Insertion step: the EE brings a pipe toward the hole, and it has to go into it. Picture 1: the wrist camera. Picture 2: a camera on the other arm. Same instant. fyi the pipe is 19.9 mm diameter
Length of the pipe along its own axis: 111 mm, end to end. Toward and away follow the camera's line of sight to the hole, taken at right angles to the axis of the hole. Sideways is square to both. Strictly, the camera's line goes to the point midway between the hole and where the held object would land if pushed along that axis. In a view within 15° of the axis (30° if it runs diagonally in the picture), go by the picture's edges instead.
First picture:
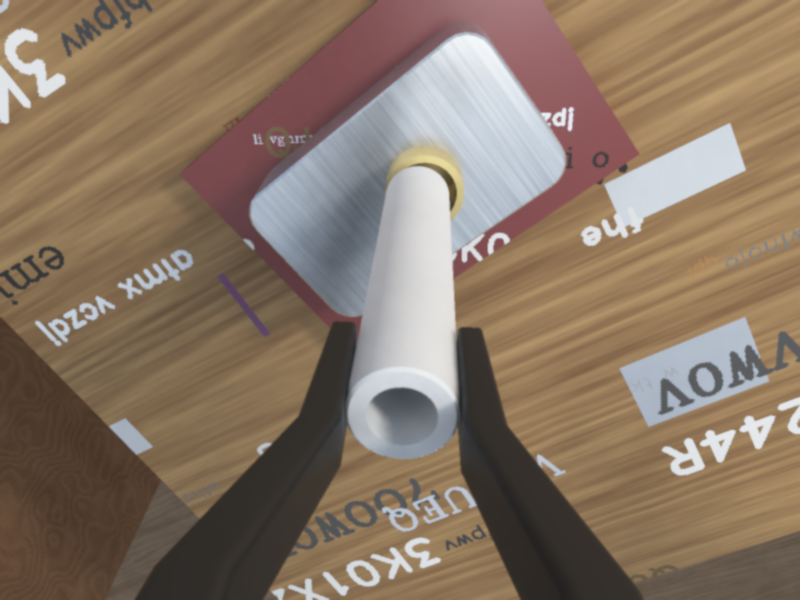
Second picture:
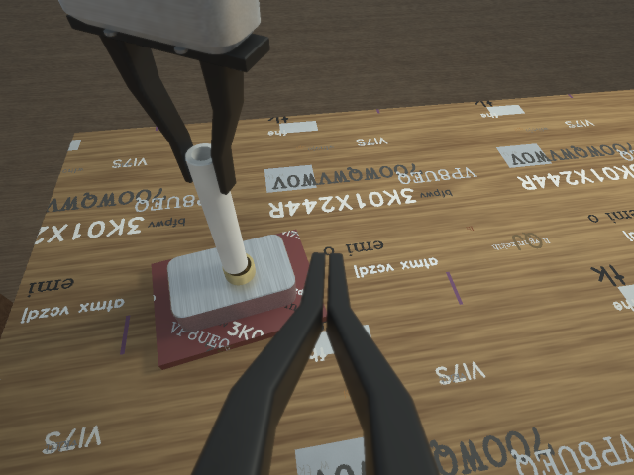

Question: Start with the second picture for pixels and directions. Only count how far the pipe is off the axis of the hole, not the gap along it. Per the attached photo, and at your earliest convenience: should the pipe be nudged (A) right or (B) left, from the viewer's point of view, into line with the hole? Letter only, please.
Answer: A
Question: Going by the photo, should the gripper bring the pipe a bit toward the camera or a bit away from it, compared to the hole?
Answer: A bit toward the camera, 1 mm.
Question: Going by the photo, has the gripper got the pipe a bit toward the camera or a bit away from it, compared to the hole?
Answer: A bit away from the camera, 1 mm.
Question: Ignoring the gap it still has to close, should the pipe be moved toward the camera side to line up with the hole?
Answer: Yes
